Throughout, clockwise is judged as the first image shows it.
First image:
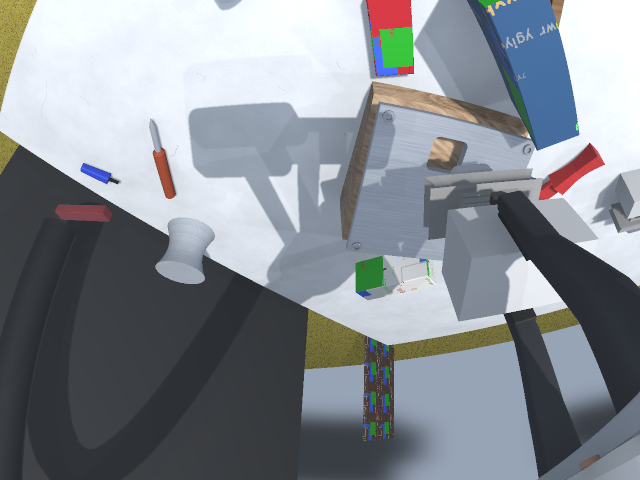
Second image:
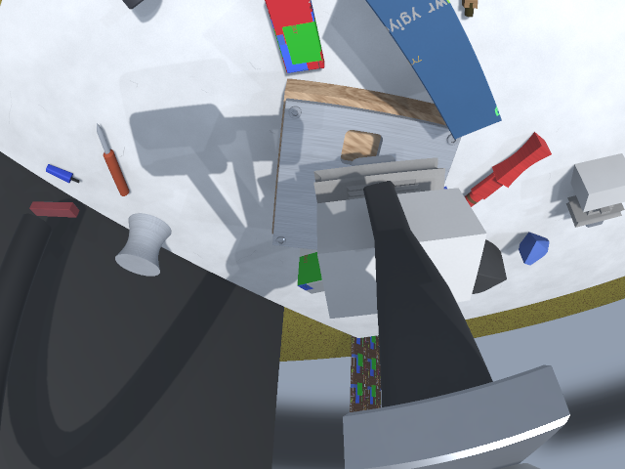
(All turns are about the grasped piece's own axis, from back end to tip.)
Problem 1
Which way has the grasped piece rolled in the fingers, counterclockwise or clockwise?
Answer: clockwise
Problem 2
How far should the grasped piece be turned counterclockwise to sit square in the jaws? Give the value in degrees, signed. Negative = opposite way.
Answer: 9
